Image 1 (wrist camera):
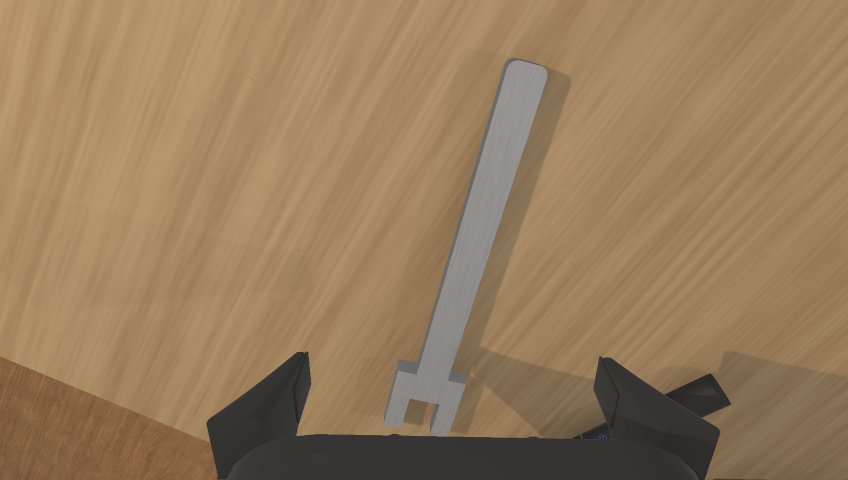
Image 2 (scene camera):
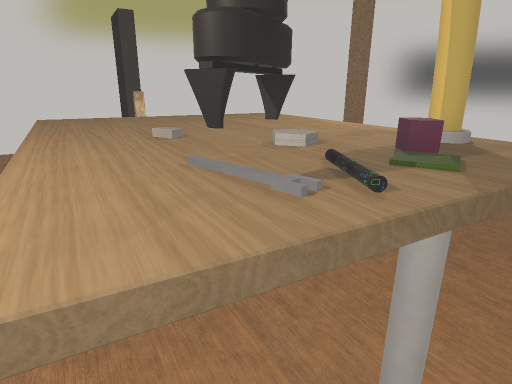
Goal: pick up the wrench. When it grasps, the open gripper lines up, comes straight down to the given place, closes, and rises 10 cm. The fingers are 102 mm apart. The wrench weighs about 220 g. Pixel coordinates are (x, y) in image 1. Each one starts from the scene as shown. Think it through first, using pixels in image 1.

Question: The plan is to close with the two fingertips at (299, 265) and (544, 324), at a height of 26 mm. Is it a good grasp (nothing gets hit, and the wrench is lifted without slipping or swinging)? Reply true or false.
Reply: Way in: clear.
Between the pads: nothing. They close 17 mm short of it.
Answer: false

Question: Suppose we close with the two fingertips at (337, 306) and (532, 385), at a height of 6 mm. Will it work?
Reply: Way in: clear.
The fingers overlap it by 3 mm from their tips.
Width at the pads: 18 mm
Once gripped, the pads press on it head-on.
Weight: about 220 g
Center of mass: (457, 289), 32 mm horizontally from the middle of where it's gripped
The pads can hold that.
Answer: Yes

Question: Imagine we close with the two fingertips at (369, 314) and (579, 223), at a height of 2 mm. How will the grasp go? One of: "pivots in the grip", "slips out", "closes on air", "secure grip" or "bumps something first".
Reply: Way in: clear.
The fingers overlap it by 7 mm from their tips.
Width at the pads: 32 mm
Once gripped, the pads press on it head-on.
Weight: about 220 g
Center of mass: (457, 289), 7 mm horizontally from the middle of where it's gripped
The pads can hold that.
Answer: secure grip

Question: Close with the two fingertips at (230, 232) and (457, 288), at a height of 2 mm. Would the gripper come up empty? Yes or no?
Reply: Way in: a finger hits the wrench at (455, 309).
Answer: Yes

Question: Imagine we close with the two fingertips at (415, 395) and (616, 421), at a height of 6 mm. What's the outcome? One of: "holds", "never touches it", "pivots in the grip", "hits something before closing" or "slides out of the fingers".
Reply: Way in: a finger hits the marker at (624, 445).
Answer: hits something before closing
